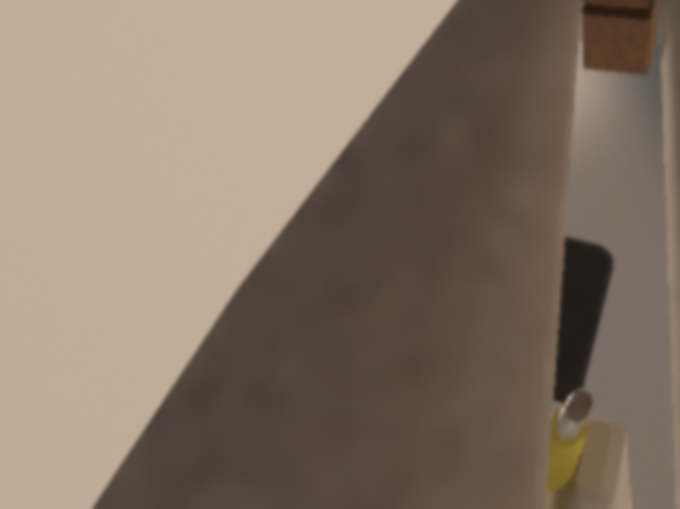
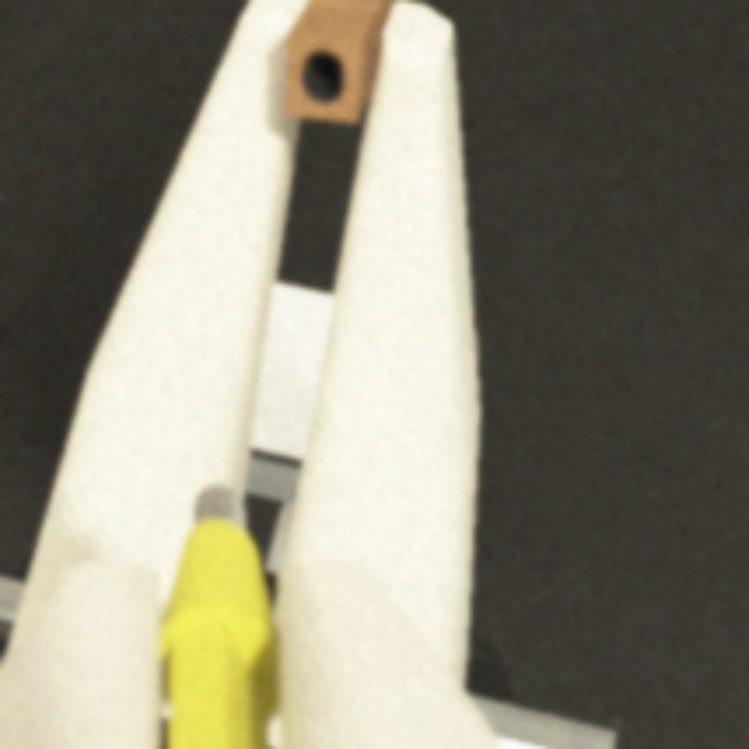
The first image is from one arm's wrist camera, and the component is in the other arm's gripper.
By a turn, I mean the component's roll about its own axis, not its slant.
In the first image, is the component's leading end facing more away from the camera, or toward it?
Toward
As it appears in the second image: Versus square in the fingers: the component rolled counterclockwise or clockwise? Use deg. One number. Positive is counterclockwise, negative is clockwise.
22
